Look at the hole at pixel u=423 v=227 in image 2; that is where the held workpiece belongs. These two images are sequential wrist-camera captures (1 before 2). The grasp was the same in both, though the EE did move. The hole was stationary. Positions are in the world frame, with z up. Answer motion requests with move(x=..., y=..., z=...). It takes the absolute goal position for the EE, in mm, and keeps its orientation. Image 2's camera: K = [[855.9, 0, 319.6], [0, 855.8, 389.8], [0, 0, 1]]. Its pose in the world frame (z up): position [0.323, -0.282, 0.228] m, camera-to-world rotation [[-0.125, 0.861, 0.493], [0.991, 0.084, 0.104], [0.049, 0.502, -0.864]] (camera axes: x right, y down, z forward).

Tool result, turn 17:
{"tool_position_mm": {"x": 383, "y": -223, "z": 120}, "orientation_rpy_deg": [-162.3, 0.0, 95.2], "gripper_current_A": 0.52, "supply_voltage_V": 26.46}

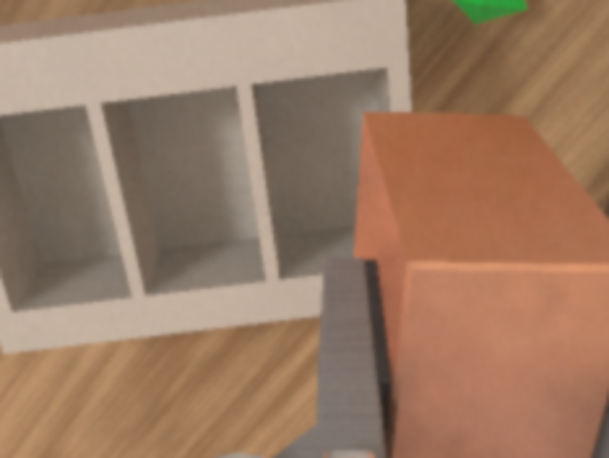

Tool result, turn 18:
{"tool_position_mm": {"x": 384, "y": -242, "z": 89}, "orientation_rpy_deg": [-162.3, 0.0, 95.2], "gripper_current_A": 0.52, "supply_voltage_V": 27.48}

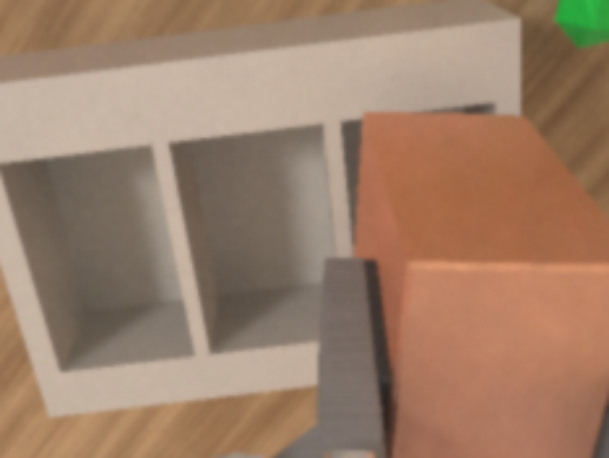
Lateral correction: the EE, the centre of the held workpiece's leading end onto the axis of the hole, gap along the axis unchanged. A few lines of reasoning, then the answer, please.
Now at {"x": 384, "y": -242, "z": 89}
Move by {"x": 2, "y": 0, "z": 0}
x: 384 + 2 = 386
y: -242 + 0 = -242
z: 89 + 0 = 89
=> move(x=386, y=-242, z=89)
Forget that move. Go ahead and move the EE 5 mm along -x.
move(x=379, y=-242, z=89)
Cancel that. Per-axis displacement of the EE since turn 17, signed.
{"x": 1, "y": -19, "z": -31}
